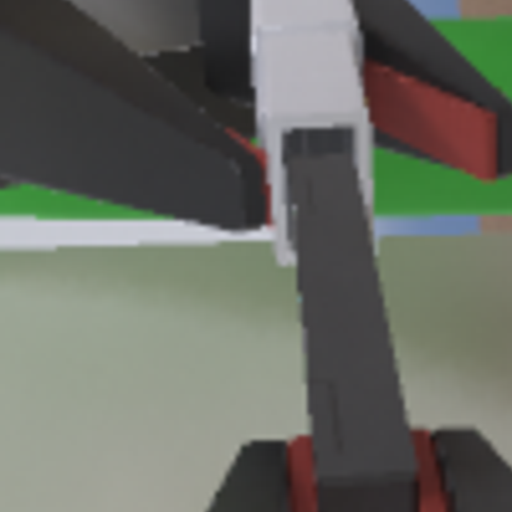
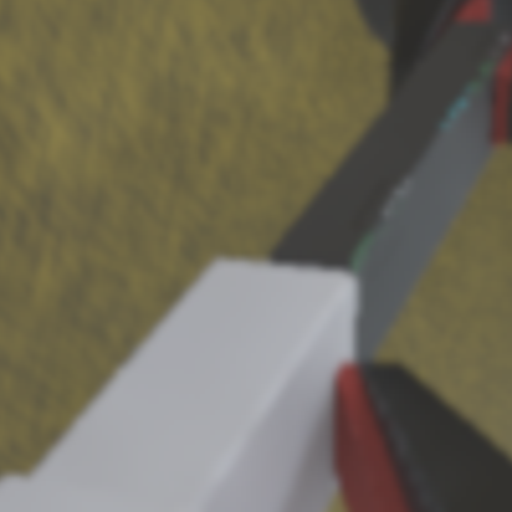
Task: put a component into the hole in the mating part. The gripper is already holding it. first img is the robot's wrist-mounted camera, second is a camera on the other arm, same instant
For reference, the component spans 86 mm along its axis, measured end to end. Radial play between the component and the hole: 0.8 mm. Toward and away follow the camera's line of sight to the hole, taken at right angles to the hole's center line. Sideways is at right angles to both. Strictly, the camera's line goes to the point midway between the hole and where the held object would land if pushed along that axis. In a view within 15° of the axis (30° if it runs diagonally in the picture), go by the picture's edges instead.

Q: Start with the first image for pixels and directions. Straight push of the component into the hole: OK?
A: Yes. It's lined up and straight, so push it straight in.
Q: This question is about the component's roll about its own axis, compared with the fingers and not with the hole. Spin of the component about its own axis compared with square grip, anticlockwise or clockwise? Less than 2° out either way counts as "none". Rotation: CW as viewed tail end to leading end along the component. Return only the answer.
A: none
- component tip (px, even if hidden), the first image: (324, 211)
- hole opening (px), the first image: (321, 189)
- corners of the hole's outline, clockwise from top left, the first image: (280, 130), (355, 125), (361, 246), (288, 251)
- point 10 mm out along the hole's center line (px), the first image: (325, 214)
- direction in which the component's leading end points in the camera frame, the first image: [-0.06, -0.50, 0.87]
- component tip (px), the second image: (307, 329)
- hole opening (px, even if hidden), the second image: (281, 367)
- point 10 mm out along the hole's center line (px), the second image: (311, 323)
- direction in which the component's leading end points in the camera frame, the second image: [-0.34, 0.48, -0.80]
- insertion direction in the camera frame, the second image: [-0.34, 0.48, -0.80]
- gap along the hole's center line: 9 mm
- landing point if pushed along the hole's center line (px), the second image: (281, 367)
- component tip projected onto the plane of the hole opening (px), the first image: (321, 189)
